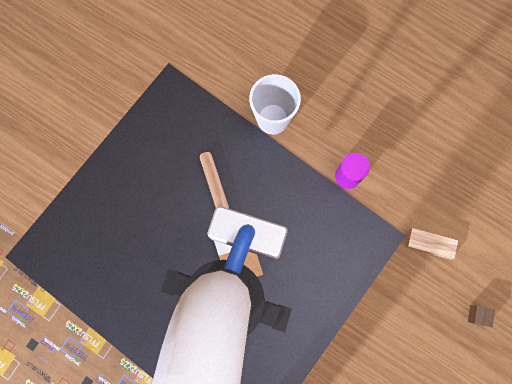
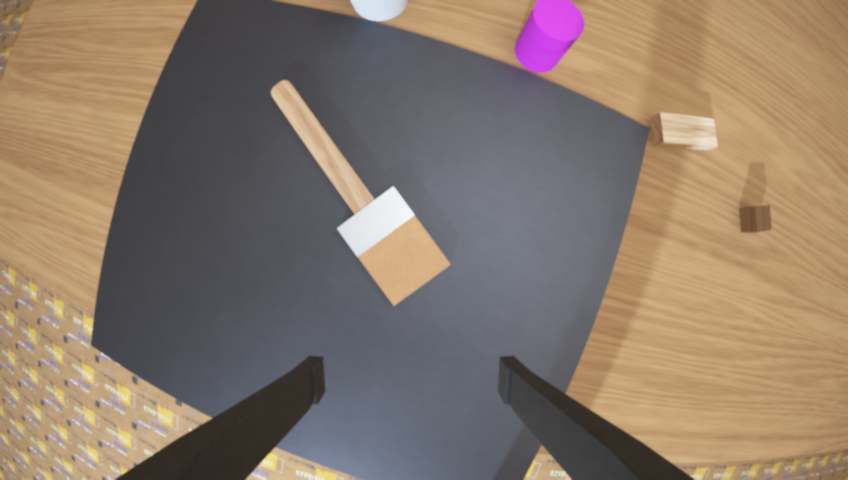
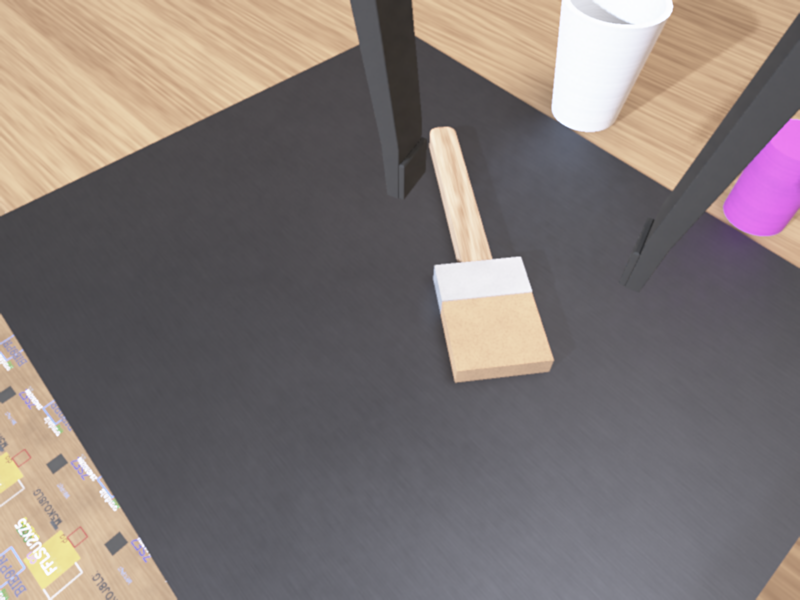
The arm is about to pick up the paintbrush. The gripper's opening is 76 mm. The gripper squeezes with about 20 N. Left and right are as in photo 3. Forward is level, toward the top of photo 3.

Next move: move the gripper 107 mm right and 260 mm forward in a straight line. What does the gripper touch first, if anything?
Nothing
